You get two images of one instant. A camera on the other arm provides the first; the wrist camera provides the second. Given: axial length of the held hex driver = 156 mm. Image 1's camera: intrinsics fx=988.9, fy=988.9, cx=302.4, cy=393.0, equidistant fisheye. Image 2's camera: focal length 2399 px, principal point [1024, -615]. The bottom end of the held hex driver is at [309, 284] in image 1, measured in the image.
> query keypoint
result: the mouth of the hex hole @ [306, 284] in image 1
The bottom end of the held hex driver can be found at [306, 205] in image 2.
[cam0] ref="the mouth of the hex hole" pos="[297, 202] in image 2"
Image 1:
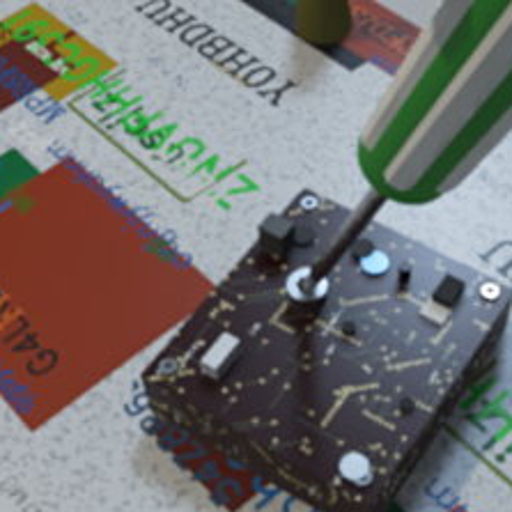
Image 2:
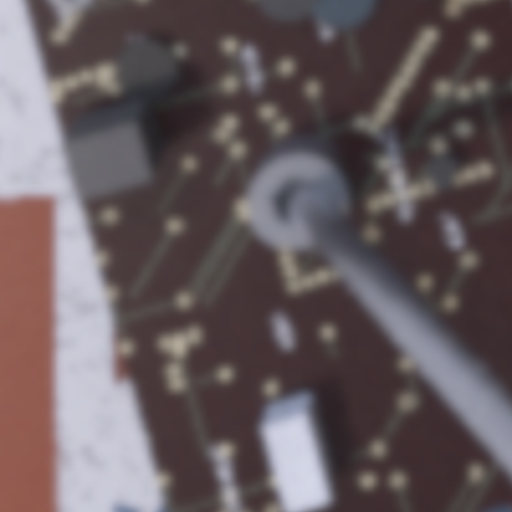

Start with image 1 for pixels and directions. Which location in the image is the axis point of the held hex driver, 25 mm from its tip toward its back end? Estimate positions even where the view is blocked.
[332, 254]

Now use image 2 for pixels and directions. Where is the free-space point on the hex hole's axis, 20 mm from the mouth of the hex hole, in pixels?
[277, 274]

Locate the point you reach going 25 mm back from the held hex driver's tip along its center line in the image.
[389, 296]

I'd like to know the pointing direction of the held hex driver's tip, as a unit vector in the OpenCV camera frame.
[-0.57, -0.09, 0.81]

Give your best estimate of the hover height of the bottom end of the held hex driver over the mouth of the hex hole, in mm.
0.9

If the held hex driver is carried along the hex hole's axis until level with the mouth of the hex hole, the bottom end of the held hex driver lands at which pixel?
[307, 202]

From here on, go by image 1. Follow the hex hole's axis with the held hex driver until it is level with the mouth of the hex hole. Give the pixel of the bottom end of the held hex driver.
[309, 287]

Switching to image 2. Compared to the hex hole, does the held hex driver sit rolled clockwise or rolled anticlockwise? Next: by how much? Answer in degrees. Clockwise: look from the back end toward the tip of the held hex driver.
Can't tell exactly from this view: probably between 16° clockwise and 14° anticlockwise. A closer look or another angle would help.

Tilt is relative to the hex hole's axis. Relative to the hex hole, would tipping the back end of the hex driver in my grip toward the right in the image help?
No

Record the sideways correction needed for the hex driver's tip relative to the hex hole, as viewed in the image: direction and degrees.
Right, 24°

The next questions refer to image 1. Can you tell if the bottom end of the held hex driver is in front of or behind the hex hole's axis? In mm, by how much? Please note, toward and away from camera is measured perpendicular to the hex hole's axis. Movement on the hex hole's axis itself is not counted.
0.8 mm in front

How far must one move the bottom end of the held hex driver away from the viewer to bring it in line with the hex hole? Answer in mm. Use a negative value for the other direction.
0.8
